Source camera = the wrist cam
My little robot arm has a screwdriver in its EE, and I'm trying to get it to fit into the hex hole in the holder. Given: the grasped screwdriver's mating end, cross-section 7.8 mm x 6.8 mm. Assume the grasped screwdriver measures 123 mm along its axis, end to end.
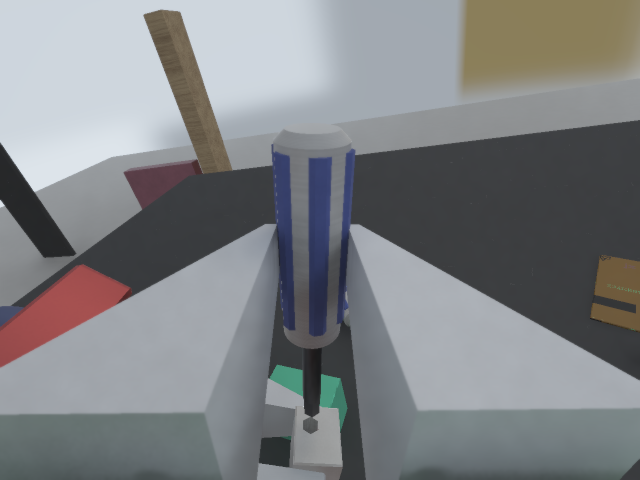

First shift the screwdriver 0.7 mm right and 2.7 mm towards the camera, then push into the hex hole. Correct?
Not yet. Swing the screwdriver's tail end 6 deg right, pivoting on its tip. Twist it 3 deg clockwise, as seen from its tail end. Then make that move, and push it straight in.
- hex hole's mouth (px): (310, 425)
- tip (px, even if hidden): (311, 409)
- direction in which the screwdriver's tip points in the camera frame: [-0.01, 0.87, 0.50]
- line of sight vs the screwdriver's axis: 32 deg
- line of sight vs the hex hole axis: 31 deg
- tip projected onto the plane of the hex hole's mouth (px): (310, 419)
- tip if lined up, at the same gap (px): (312, 415)
